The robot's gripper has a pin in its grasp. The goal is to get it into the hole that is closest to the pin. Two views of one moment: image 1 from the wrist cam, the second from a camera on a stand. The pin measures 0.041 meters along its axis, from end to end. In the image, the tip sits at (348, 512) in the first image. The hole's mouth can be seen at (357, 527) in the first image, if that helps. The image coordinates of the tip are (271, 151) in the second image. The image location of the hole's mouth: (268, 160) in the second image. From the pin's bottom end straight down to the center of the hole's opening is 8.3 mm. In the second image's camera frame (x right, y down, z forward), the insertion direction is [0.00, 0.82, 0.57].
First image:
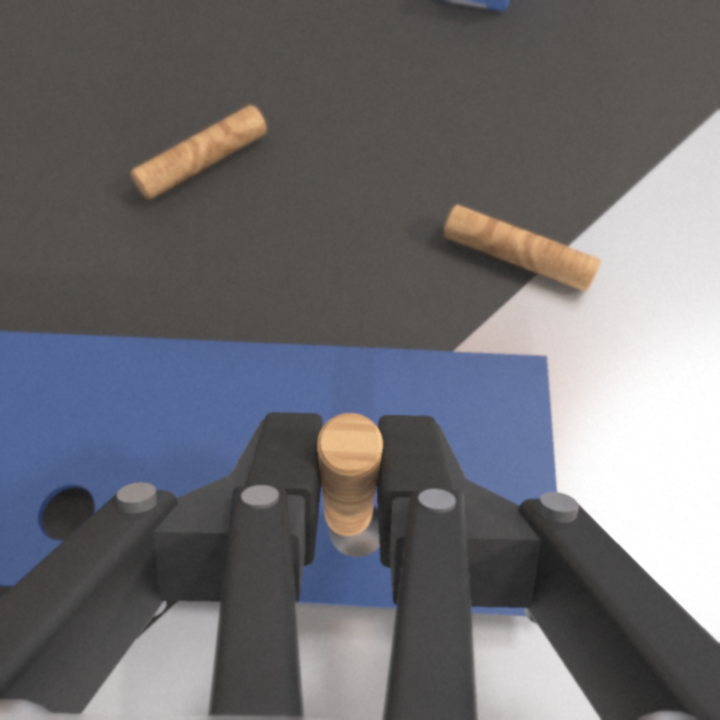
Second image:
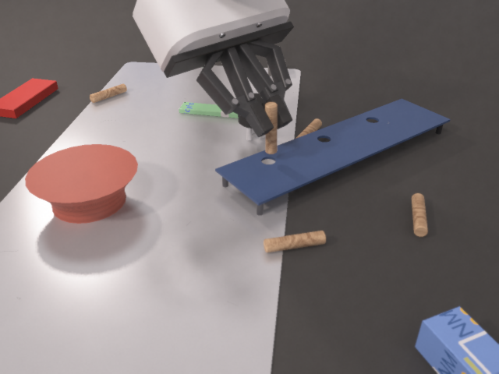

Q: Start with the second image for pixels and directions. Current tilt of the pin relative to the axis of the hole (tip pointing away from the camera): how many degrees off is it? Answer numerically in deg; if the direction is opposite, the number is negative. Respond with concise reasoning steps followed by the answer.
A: If it were straight, the pin would be seen about 60° from end-on
It's seen about 58° from end-on
Its back end leans 60 - 58 = 2° toward the camera, so its tip points away from the camera
Answer: 2
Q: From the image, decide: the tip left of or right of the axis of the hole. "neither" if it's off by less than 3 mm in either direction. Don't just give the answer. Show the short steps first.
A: Tip at (271, 151), hole at (268, 160)
Gap along the axis ≈ 8.3 mm
Pushed straight in, it lands at (271, 160)
Its miss has a component of 2.4 px right
Scale that way ≈ 1.25 px/mm
Offset = 2.4 / 1.25 = 1.9 mm
Answer: neither
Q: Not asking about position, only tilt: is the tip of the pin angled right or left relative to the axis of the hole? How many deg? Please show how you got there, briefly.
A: Tip at (271, 151)
30 mm back along its center line: (271, 117)
If it were straight, that would be at (272, 117)
The difference has a component of 1.0 px left
At about 1.32 px/mm, that's 1.0 / 1.32 = 0.8 mm
Its back end leans asin(0.8 / 30) = 2° that way, so its tip points right
Answer: Right, 2°
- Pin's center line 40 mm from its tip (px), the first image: (349, 445)
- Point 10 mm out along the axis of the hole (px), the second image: (268, 149)
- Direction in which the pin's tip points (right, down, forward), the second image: [0.03, 0.81, 0.58]
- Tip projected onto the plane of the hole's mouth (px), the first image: (349, 522)
